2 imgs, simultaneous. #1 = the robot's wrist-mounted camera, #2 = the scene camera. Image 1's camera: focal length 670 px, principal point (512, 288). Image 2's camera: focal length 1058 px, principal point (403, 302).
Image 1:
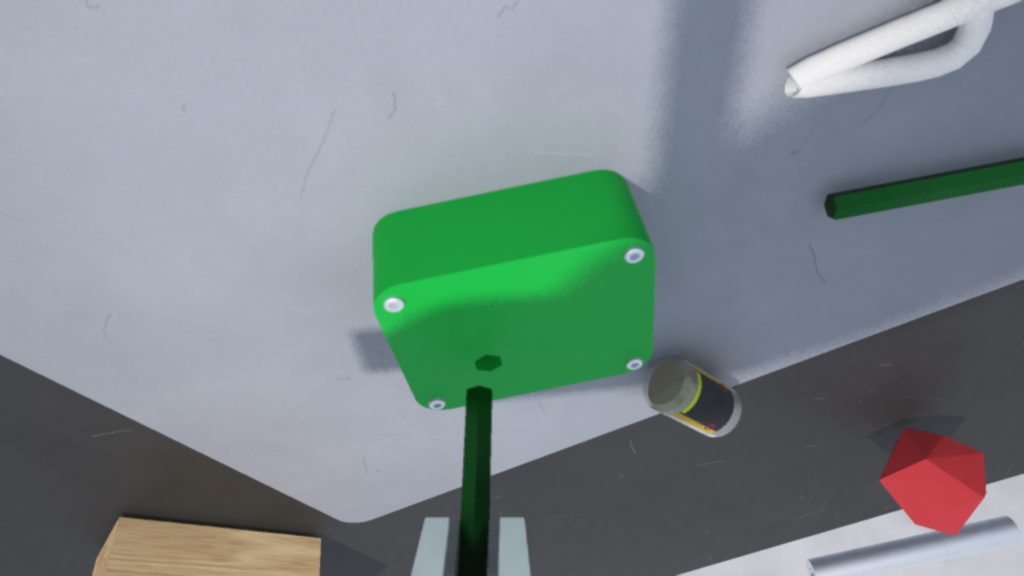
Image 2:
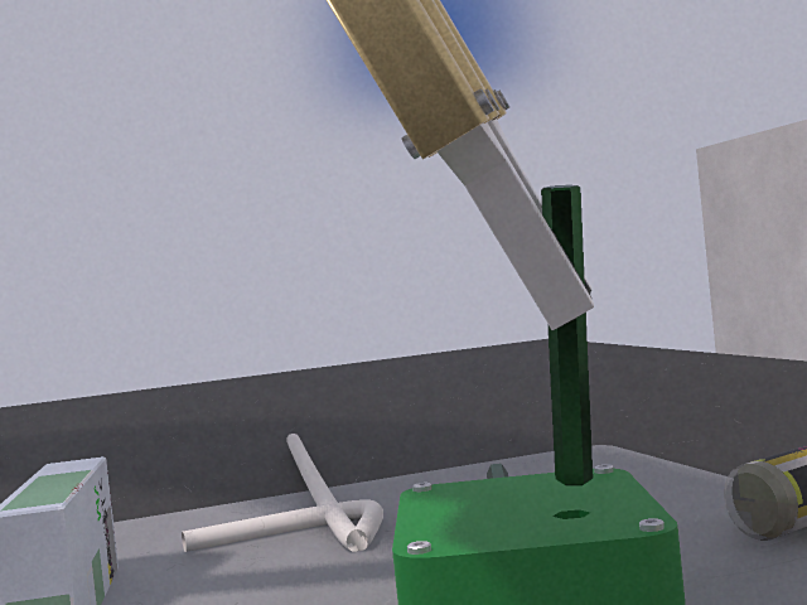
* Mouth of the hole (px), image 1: (488, 363)
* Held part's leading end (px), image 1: (479, 391)
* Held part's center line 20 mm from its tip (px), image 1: (477, 462)
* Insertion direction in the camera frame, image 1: [-0.15, -0.74, 0.66]
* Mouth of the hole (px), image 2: (571, 514)
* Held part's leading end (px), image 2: (574, 480)
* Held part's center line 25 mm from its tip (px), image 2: (568, 363)
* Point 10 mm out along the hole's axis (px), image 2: (566, 467)
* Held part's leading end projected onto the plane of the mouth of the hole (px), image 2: (578, 517)
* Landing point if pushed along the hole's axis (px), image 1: (476, 367)
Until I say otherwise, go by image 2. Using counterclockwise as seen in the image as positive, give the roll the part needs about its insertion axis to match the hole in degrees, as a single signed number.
8
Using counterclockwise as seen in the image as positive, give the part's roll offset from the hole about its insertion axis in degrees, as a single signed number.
-8
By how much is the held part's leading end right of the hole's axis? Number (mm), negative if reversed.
1.2
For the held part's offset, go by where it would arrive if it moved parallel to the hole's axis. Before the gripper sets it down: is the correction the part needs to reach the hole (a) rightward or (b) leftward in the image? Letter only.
b
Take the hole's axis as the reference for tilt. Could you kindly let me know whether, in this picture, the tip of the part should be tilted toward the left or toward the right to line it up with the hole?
The tip should be tilted toward the right.
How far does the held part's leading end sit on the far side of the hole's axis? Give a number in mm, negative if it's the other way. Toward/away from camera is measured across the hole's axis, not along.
-3.4
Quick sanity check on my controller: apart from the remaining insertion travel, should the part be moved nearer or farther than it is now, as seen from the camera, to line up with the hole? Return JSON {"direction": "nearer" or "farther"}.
{"direction": "farther"}
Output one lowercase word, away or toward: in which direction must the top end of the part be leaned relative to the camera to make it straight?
away
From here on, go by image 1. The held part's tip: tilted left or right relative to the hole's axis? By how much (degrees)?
9° right
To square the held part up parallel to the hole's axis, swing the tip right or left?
Left
